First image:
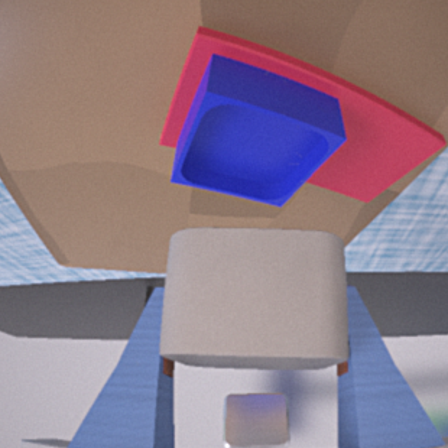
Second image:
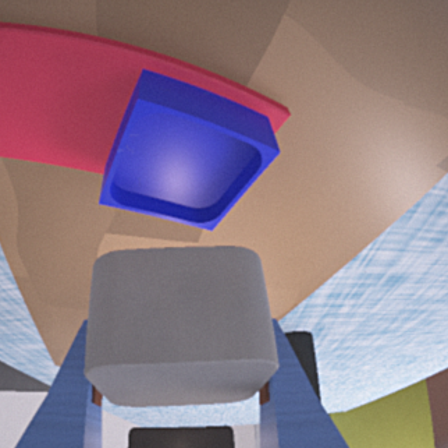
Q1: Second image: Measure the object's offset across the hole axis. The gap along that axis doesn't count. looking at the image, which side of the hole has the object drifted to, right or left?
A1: left

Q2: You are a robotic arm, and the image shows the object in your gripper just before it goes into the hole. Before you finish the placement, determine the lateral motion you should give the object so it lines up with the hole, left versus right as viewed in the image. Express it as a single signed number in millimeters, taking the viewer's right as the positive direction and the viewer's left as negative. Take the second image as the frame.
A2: +2.5 mm

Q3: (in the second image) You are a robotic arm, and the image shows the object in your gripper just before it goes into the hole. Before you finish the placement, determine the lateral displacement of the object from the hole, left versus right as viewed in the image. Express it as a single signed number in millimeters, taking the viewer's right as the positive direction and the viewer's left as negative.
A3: -2.5 mm

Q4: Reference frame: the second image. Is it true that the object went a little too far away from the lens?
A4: Yes

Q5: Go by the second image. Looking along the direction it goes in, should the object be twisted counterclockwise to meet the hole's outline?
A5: No.

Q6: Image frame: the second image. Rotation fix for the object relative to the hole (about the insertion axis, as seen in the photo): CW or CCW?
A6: CW

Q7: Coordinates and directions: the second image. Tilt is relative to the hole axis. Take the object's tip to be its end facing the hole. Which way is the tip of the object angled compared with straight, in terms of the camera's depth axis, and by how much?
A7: Away from the camera, 3°

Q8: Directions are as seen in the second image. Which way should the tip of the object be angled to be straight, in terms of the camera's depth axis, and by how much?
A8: Toward the camera, 3°

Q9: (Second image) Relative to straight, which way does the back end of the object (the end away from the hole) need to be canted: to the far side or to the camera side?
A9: Far side
